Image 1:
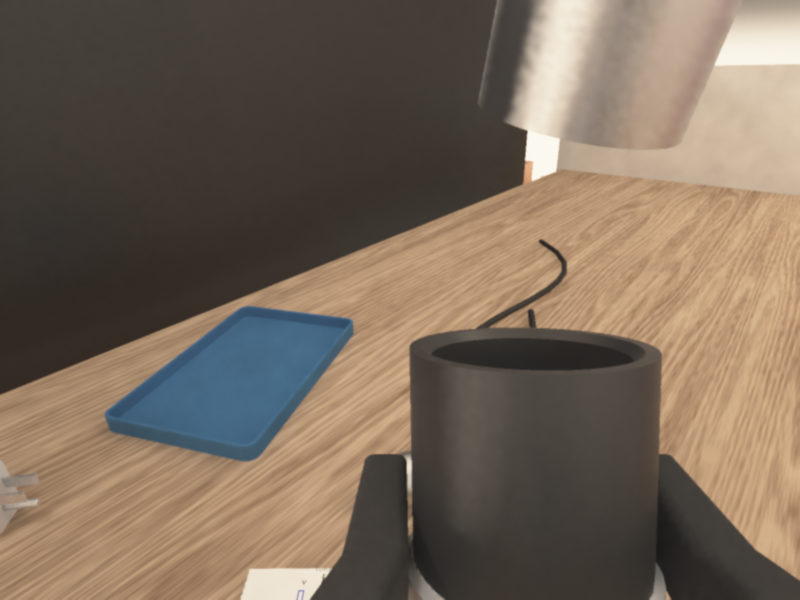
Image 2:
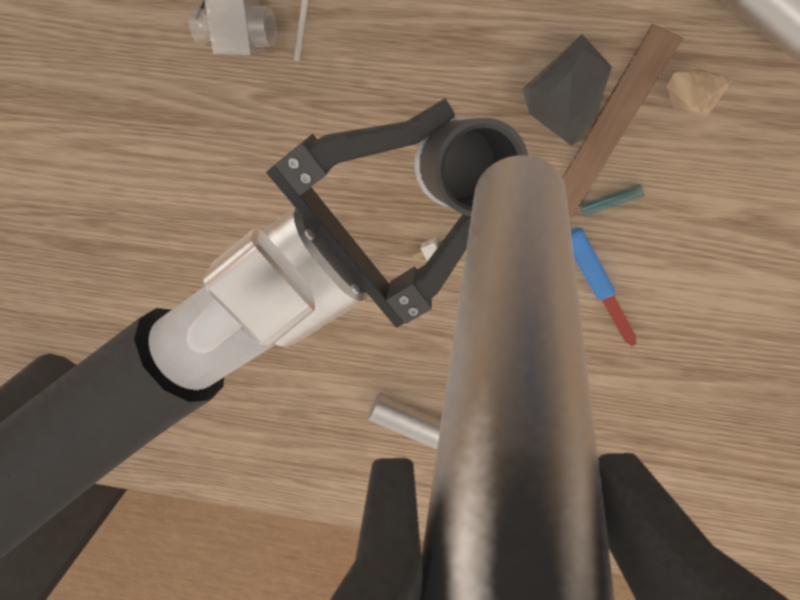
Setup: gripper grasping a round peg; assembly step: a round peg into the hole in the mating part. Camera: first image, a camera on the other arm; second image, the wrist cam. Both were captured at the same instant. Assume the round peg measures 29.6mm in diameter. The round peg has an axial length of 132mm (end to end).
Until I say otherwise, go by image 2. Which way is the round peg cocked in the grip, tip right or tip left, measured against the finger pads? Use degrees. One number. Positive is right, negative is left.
12
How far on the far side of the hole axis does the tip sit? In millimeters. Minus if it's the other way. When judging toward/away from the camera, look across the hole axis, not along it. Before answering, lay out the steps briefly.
Image 2: tip at (519, 197), hole at (482, 169)
Image 1: tip at (576, 116), hole at (527, 345)
Let g be the gap along the axis, d the offset away from image 2's camera, and s the offset downward in image 2
s ≈ 5.8 mm
In image 2 it looks 14.1 mm out along the axis: 0.31 g + 0.95 d - 0.04 s = 14.1
In image 1 it looks 34.2 mm out along the axis: 0.98 g + 0.15 d - 0.11 s = 34.2
Solving: g = 35.0 mm, d = 3.7 mm
=> 3.7
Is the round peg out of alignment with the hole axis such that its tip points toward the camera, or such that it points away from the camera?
away
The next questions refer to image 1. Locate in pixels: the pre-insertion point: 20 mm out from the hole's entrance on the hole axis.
(528, 219)
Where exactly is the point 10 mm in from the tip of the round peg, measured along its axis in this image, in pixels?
(598, 42)
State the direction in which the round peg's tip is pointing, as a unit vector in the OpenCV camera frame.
[-0.11, 0.82, 0.56]
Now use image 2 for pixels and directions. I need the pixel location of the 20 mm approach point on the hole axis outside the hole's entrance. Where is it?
(499, 173)
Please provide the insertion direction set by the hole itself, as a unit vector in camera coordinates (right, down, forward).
[-0.15, -0.32, 0.94]
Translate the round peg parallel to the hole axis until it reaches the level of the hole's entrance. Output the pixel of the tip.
(486, 186)
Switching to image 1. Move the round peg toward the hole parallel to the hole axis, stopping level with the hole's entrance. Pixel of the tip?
(573, 347)
